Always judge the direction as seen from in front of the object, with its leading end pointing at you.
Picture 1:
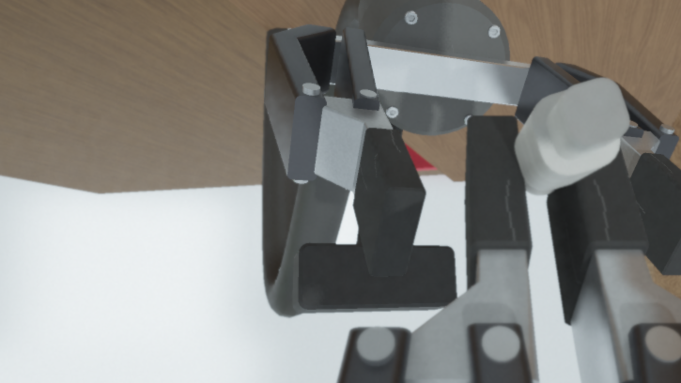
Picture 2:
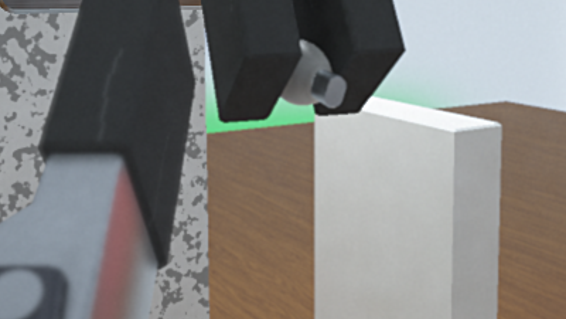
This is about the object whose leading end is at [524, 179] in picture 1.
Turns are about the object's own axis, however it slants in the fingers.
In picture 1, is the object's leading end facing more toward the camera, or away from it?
away

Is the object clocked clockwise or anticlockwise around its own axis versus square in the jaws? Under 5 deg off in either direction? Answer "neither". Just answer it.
clockwise

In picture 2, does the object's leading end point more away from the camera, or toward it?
toward
